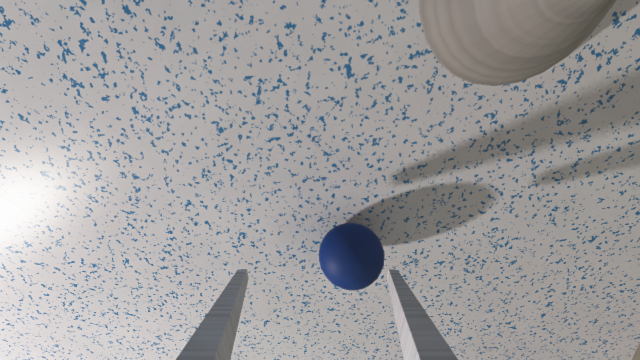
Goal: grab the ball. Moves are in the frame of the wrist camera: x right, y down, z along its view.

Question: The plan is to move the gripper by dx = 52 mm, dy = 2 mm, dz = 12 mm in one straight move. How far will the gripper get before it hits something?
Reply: About 43 mm

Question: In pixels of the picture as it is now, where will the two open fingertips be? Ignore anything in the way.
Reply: (351, 270) and (479, 270)

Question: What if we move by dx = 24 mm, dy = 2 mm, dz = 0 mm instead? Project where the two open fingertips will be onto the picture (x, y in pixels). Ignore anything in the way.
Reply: (295, 276) and (435, 276)

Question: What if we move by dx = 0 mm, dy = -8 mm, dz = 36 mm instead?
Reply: (262, 241) and (373, 242)

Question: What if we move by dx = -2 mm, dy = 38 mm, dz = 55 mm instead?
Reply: (265, 302) and (366, 302)

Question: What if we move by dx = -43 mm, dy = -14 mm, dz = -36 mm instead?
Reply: (103, 268) and (292, 269)

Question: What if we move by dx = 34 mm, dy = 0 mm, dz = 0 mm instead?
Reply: (317, 273) and (456, 273)
